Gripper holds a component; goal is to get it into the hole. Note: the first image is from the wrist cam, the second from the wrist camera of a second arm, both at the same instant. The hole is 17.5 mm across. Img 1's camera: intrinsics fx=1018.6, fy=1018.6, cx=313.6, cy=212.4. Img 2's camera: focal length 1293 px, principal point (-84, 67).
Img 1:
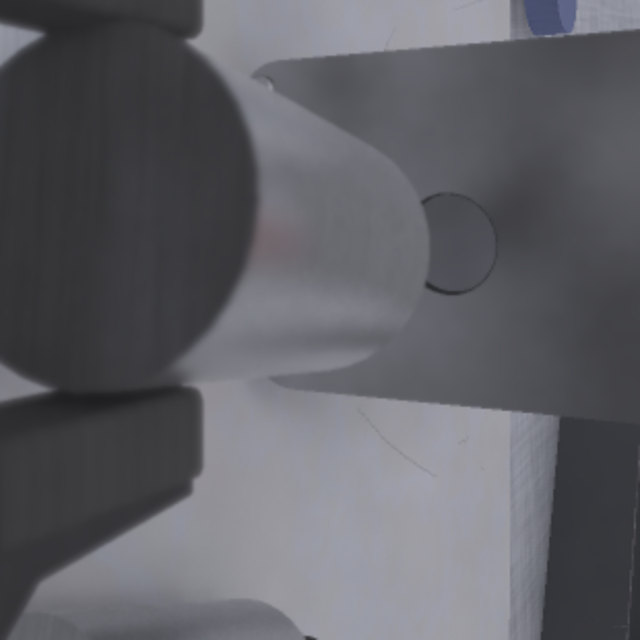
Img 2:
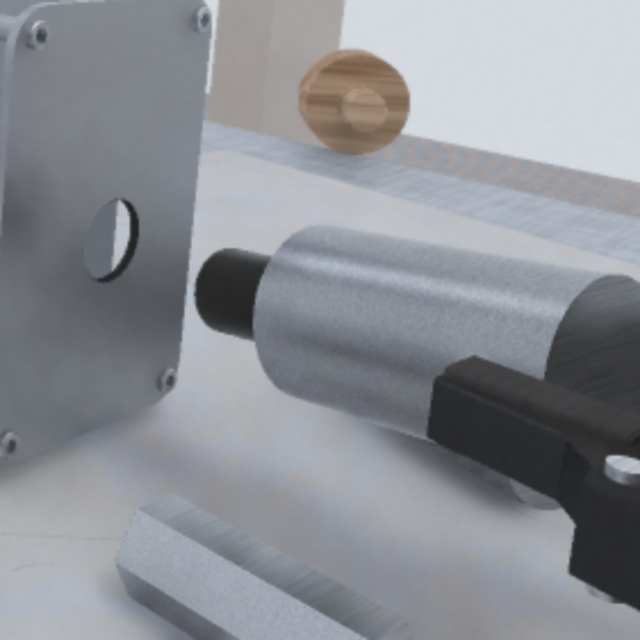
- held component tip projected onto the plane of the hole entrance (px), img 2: (110, 250)
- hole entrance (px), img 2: (112, 240)
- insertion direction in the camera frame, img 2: [-0.68, -0.17, 0.72]
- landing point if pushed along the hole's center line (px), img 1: (437, 241)
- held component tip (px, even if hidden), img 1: (366, 262)
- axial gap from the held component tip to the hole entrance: 28.1 mm
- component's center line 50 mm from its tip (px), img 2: (448, 343)
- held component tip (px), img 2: (223, 289)
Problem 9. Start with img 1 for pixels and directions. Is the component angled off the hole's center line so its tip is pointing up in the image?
no
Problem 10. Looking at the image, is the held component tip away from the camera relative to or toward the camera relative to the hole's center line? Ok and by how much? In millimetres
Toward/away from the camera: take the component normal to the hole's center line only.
away, 1.7 mm
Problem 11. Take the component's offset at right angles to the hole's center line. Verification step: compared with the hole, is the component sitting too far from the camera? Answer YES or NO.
YES
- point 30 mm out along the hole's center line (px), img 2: (234, 282)
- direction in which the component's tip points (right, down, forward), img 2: [-0.52, -0.03, 0.85]
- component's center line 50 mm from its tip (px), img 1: (224, 231)
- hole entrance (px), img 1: (448, 244)
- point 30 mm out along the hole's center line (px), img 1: (372, 266)
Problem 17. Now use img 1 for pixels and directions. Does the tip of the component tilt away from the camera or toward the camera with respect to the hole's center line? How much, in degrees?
away, 12°
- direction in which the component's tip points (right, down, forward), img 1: [0.35, 0.11, 0.93]
